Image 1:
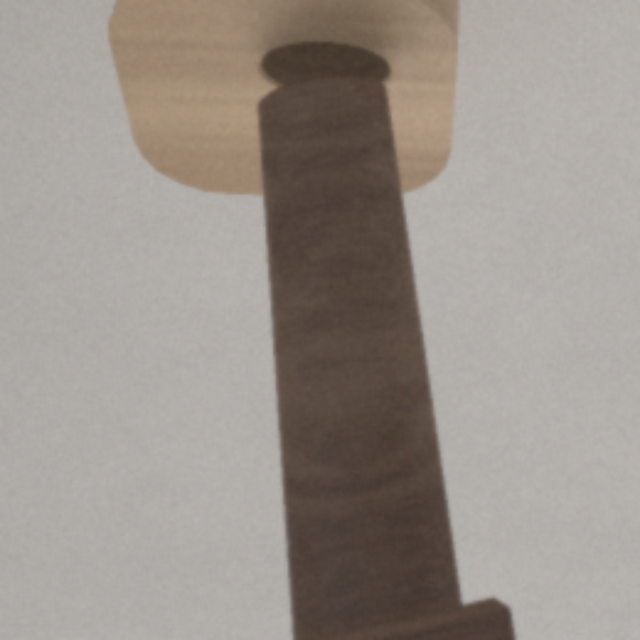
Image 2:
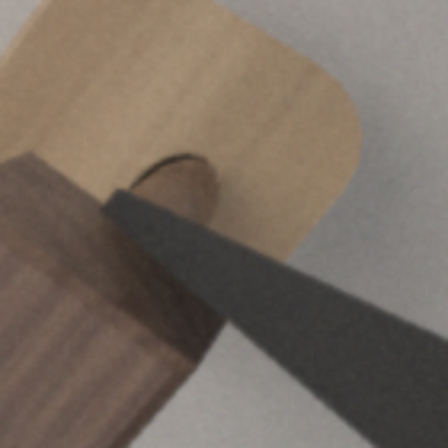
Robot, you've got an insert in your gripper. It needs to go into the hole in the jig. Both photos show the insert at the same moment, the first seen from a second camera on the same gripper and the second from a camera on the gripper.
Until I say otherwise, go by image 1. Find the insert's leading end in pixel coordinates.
[322, 91]

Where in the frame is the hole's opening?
[325, 70]

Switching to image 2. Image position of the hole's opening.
[165, 207]

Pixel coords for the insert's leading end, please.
[169, 210]

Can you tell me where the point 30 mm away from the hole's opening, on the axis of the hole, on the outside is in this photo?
[207, 247]

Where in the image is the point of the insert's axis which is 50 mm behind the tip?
[65, 305]

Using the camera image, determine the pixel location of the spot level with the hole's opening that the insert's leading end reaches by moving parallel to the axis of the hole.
[166, 207]

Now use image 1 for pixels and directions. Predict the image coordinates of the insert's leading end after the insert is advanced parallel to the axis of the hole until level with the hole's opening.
[325, 70]

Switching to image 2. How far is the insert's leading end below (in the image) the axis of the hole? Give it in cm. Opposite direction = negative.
0.0

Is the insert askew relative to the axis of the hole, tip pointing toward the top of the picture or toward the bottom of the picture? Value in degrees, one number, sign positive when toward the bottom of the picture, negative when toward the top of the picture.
-3

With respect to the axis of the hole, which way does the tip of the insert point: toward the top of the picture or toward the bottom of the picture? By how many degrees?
Up, 3°

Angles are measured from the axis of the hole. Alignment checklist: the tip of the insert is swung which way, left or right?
right

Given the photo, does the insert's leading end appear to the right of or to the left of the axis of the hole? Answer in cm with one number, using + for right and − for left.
0.0
